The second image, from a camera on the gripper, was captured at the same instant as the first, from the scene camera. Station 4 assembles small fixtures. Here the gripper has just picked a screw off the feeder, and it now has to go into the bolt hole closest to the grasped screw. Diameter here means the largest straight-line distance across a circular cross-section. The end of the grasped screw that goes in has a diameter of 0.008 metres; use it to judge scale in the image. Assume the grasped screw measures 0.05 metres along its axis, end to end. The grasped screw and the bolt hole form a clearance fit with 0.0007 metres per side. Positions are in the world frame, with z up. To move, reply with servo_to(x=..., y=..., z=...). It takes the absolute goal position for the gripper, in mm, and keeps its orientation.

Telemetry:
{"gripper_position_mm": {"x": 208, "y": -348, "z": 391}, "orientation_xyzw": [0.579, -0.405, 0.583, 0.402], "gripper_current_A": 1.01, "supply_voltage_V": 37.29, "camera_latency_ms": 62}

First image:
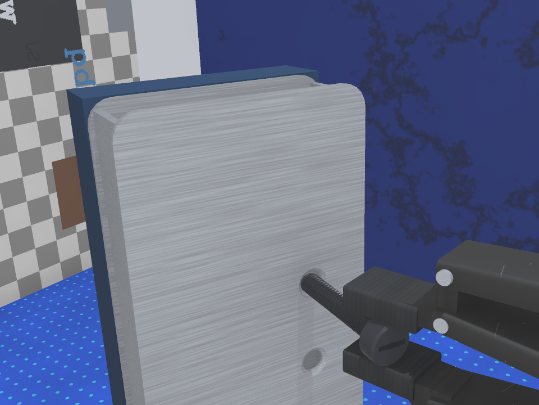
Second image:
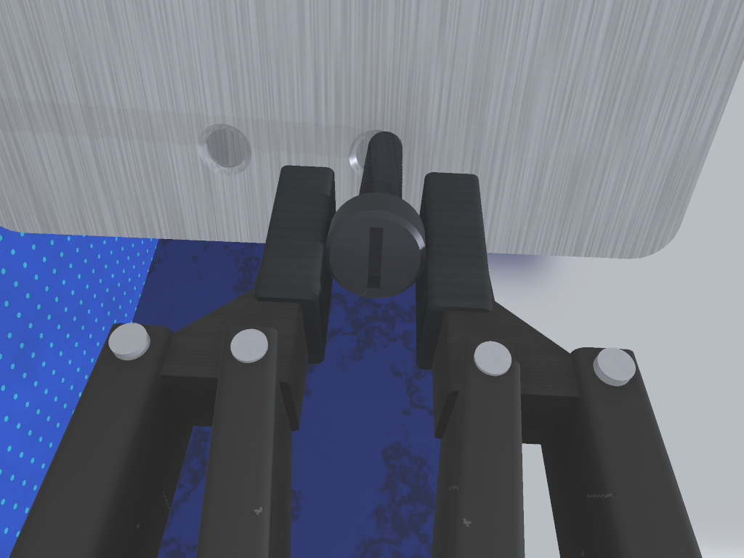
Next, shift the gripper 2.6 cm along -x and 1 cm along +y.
servo_to(x=182, y=-338, z=391)
